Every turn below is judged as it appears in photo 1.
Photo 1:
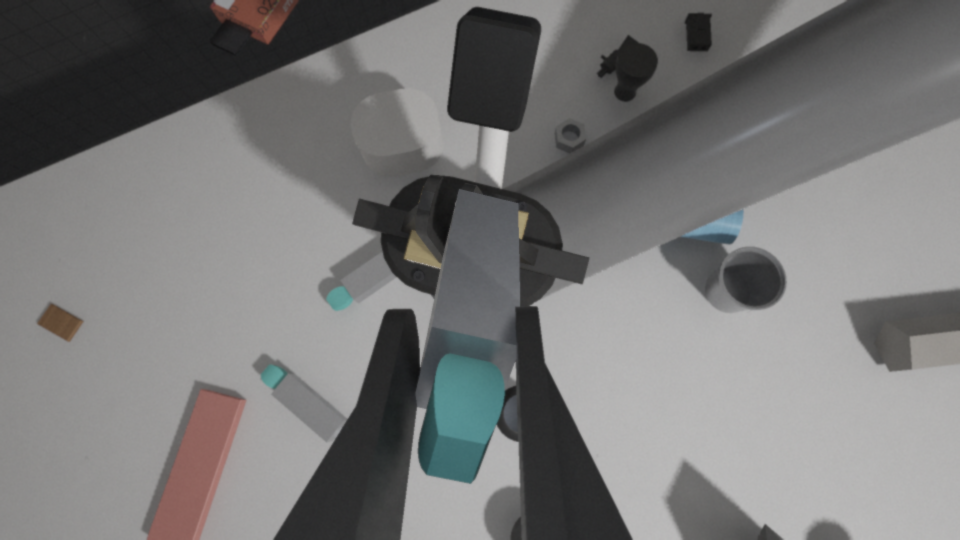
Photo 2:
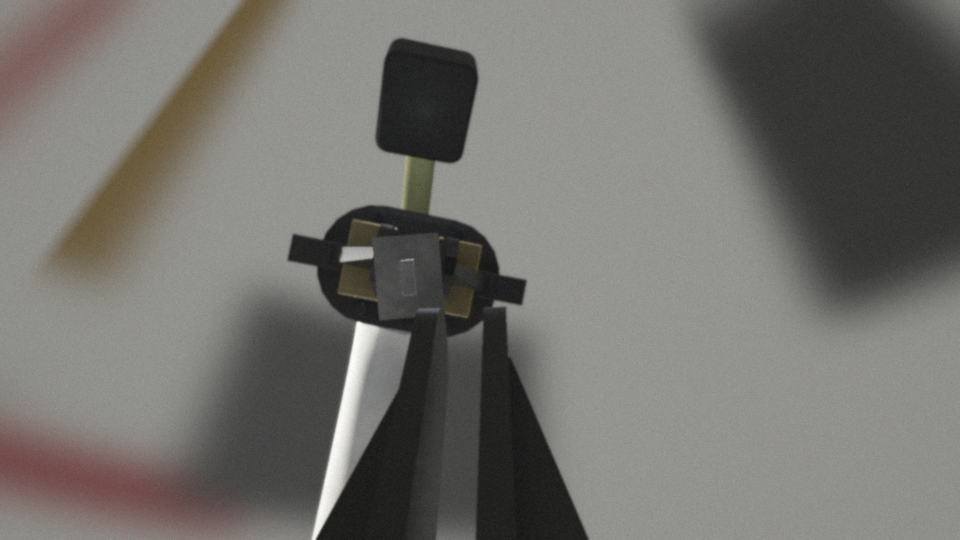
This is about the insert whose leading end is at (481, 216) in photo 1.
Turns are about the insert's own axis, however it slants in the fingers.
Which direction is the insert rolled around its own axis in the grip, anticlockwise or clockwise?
Clockwise
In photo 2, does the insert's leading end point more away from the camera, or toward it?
Toward
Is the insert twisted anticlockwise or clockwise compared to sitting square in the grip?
Clockwise
